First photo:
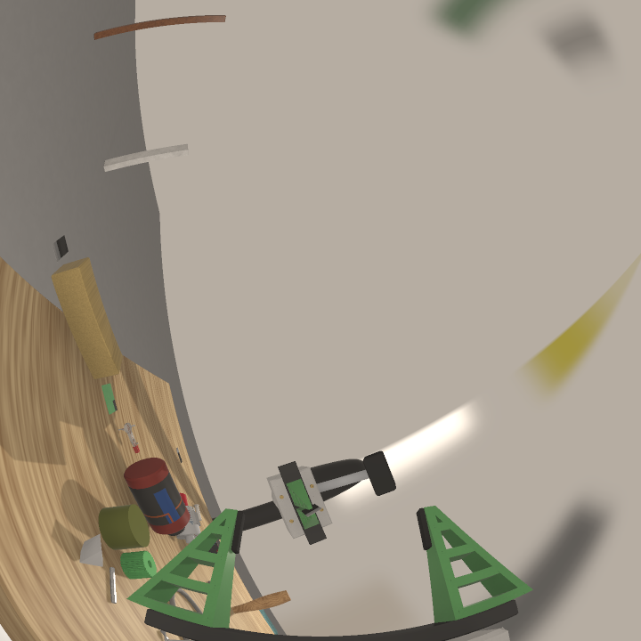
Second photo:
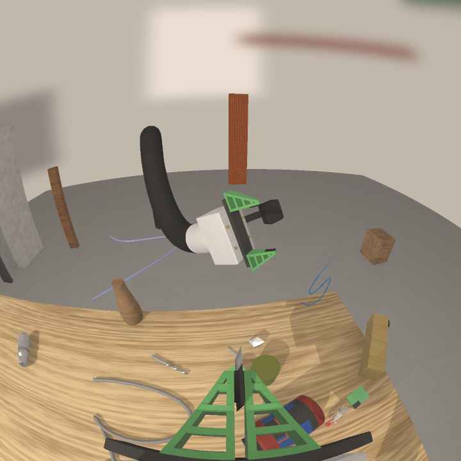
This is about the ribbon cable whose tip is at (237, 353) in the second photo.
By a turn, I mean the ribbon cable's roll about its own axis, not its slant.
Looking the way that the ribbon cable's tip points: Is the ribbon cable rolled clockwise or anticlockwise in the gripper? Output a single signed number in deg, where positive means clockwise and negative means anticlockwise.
8.7
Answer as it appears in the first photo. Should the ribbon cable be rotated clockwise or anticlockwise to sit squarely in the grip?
Clockwise
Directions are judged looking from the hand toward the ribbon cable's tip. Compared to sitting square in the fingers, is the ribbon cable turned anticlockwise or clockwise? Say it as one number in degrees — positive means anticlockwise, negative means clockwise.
-8.7
